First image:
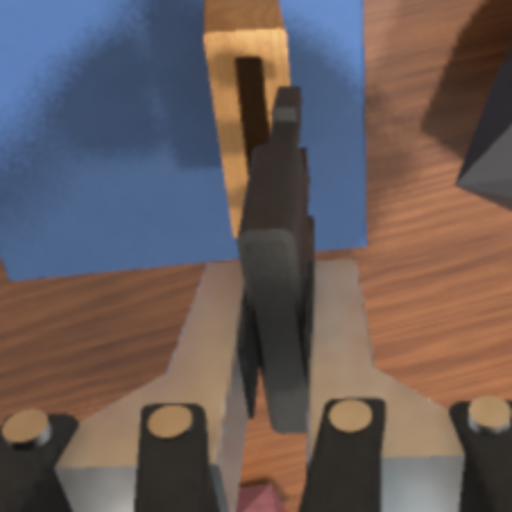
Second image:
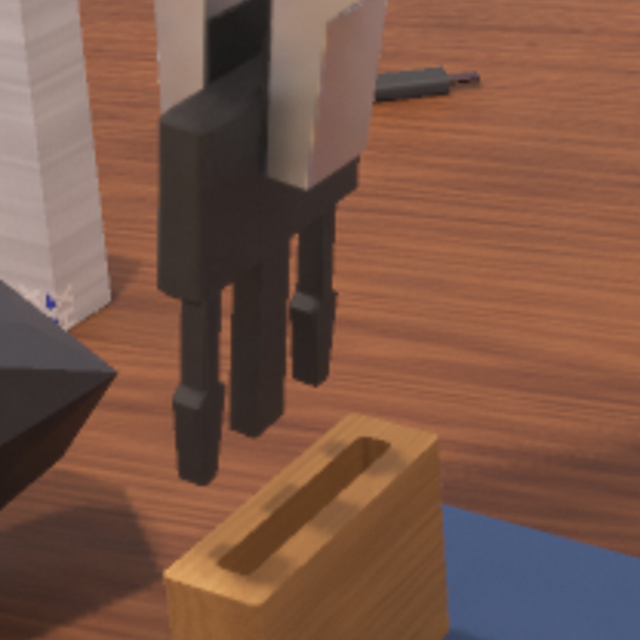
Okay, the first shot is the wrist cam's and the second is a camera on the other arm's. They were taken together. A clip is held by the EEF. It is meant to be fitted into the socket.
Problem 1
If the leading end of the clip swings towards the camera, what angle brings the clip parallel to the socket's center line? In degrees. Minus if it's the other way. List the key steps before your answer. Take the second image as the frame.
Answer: If it were straight, the clip would be seen about 61° from end-on
It's seen about 56° from end-on
Its rear end leans 61 - 56 = 5° nearer to the camera, so its leading end points further from the camera
Answer: 5
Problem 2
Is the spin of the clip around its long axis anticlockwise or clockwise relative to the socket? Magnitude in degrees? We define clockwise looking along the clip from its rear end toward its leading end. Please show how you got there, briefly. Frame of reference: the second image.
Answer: Across its leading end, its midline runs from (242, 419) to (269, 429)
Matched to the socket, that would run from (242, 419) to (269, 430)
So it's rolled about 2° anticlockwise
Answer: Anticlockwise, 2 degrees
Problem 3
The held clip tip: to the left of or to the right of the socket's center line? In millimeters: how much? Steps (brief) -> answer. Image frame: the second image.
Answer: Leading end at (256, 424), socket at (307, 501)
Gap along the axis ≈ 9.7 mm
Pushed straight in, it lands at (262, 490)
Its miss has a component of 44.7 px to the left
Scale that way ≈ 7.71 px/mm
Offset = 44.7 / 7.71 = 5.8 mm
Answer: Left, 5.8 mm
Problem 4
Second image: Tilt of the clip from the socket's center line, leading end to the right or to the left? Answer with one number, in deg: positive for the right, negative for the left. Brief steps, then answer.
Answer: Leading end at (256, 424)
30 mm back along its center line: (263, 219)
If it were straight, that would be at (237, 211)
The difference has a component of 25.2 px to the right
At about 8.06 px/mm, that's 25.2 / 8.06 = 3.1 mm
Its rear end leans asin(3.1 / 30) = 6° that way, so its leading end points to the left
Answer: -6
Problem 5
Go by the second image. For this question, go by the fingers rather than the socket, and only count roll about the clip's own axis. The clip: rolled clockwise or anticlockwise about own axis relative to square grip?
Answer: Anticlockwise
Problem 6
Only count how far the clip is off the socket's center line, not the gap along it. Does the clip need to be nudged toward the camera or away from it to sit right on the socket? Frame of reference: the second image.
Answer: Toward it
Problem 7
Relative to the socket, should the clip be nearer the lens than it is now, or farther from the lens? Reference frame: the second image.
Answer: Nearer
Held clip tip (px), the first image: (297, 162)
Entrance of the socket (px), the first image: (257, 142)
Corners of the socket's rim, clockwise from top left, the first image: (232, 56), (262, 54), (278, 216), (252, 218)
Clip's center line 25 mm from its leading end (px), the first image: (290, 239)
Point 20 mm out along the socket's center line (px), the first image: (262, 196)
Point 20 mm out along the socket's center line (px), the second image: (296, 363)
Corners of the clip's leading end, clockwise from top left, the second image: (175, 476), (303, 367), (330, 376), (204, 488)
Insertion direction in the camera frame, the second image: [0.07, 0.95, 0.31]
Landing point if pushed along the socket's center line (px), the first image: (292, 138)
